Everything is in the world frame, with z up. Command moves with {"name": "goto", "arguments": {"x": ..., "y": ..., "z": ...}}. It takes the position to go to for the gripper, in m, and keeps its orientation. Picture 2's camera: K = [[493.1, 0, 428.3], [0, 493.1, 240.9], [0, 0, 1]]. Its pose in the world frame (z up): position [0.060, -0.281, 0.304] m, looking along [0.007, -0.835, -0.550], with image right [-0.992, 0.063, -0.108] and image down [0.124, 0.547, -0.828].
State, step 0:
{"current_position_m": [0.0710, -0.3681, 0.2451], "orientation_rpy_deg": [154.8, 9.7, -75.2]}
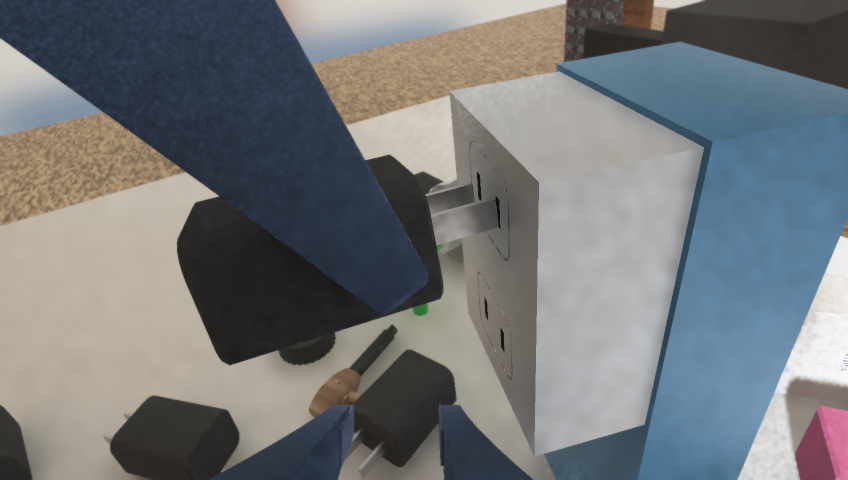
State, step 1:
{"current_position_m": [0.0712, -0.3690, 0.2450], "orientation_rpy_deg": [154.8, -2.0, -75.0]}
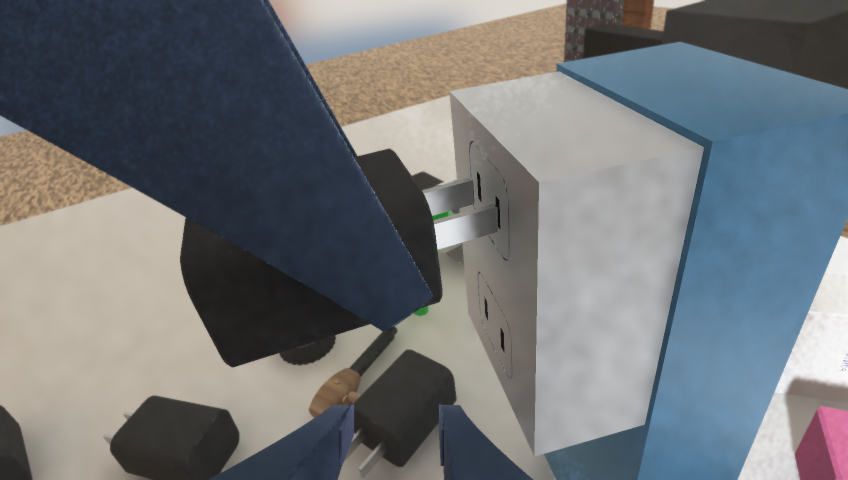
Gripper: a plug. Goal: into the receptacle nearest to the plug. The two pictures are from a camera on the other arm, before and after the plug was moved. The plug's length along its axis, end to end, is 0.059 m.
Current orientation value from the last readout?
[154.8, -2.0, -75.0]

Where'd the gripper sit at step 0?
[0.0710, -0.3681, 0.2451]

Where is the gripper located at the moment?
[0.0712, -0.3690, 0.2450]
